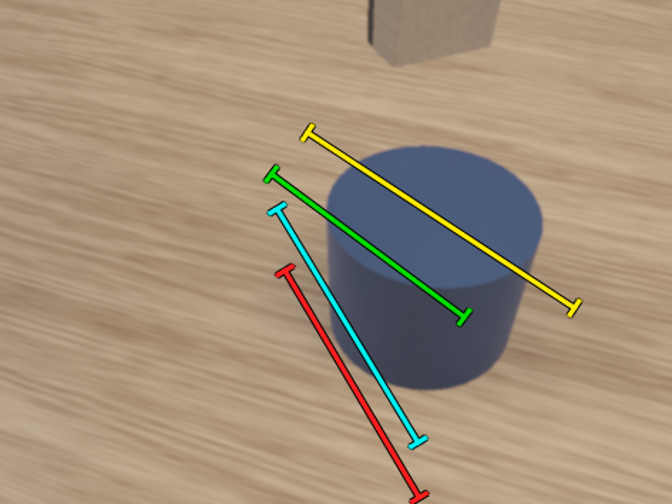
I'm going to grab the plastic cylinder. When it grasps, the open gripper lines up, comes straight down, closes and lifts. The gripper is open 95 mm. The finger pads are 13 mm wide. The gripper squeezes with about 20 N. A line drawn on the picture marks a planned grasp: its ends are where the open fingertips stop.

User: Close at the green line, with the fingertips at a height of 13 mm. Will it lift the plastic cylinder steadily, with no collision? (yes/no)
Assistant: no
